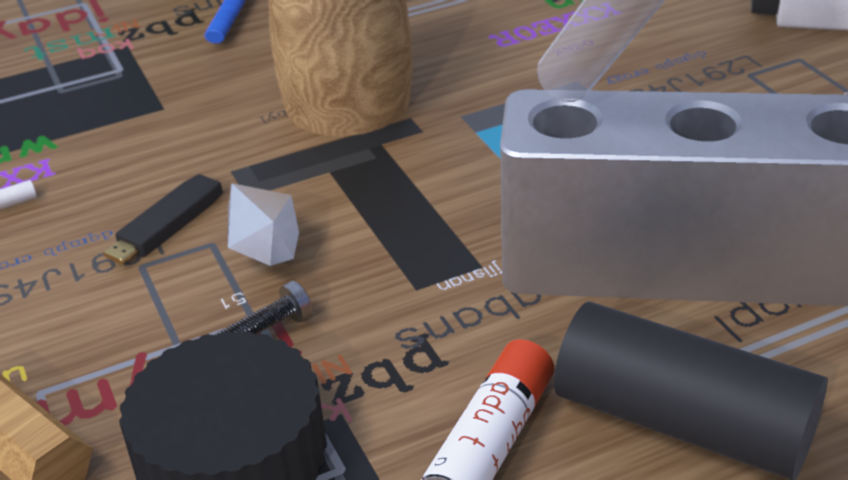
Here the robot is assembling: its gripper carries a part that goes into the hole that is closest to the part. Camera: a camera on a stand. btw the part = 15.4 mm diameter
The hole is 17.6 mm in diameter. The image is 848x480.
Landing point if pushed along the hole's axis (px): (561, 118)
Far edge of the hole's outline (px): (565, 100)
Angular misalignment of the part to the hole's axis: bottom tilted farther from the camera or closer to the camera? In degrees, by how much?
Farther, 27°
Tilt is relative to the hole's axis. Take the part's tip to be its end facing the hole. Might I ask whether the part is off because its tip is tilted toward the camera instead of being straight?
No
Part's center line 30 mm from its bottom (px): (610, 17)
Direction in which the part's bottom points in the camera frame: [-0.28, 0.37, 0.88]
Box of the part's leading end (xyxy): [538, 55, 586, 101]
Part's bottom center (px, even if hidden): (562, 78)
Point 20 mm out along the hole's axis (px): (566, 53)
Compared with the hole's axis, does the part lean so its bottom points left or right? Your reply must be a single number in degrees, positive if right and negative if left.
-22
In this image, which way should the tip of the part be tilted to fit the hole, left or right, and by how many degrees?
Right, 22 degrees
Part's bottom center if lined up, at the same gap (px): (566, 78)
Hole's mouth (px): (565, 117)
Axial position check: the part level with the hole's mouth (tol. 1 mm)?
No
